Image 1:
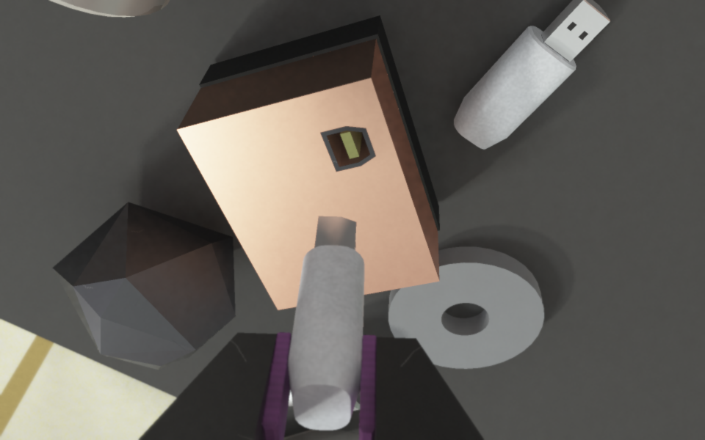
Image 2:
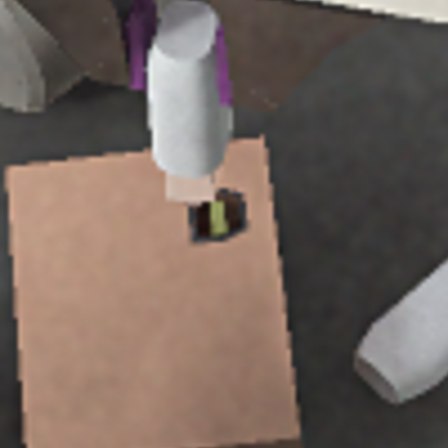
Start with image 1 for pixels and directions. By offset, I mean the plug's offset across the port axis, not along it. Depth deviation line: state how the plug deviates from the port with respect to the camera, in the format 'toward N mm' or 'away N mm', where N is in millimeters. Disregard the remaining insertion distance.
away 7 mm

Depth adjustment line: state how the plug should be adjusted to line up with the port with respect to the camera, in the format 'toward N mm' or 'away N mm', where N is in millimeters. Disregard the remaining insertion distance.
toward 7 mm

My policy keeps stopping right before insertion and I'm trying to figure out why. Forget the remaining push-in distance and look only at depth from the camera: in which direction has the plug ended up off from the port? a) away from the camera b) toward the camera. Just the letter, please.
a

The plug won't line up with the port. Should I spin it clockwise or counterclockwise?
Spin it 19° counterclockwise.

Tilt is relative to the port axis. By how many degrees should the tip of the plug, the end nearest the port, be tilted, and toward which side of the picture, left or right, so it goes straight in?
2° to the right
